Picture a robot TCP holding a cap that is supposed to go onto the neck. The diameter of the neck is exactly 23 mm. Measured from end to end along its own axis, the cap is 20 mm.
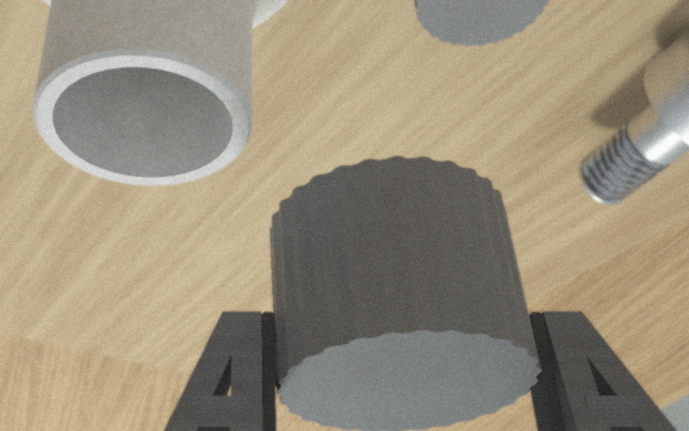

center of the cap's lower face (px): (385, 225)
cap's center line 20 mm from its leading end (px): (406, 383)
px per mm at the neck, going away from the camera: 5.9
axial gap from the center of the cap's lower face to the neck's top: 2 mm
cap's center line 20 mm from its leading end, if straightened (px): (401, 384)
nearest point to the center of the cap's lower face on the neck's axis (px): (142, 141)

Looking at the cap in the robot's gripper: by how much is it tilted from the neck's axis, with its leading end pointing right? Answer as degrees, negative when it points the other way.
-1

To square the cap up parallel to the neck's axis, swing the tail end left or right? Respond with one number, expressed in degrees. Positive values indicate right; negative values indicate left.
-1

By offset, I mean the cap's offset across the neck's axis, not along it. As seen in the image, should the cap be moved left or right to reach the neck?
Left

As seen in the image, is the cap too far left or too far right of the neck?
Too far right

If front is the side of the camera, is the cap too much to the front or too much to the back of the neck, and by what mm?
Too much to the back, 17 mm.

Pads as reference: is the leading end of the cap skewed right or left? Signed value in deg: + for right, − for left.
-1
